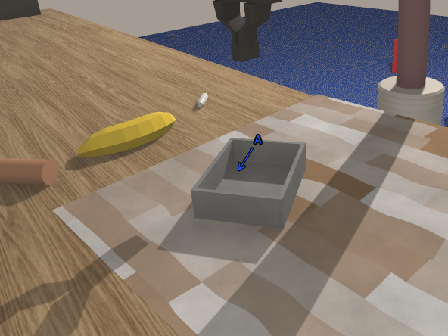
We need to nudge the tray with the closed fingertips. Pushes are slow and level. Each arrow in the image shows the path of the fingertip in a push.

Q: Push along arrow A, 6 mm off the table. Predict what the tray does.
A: It slides, and turns counterclockwise by about 15° (seen from above).
